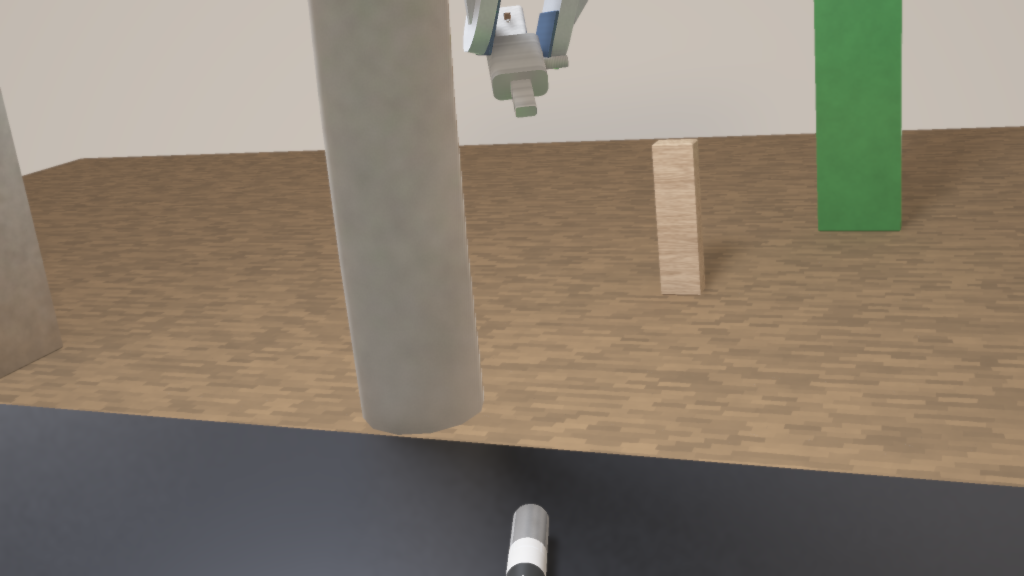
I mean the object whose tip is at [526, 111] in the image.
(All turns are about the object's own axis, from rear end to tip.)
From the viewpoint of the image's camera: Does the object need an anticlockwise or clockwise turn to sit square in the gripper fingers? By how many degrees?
19 degrees clockwise

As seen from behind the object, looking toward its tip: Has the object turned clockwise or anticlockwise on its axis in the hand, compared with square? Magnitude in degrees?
19 degrees clockwise

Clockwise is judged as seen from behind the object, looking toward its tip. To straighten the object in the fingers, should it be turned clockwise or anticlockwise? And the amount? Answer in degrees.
19 degrees anticlockwise

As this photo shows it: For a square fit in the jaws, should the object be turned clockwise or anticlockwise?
clockwise
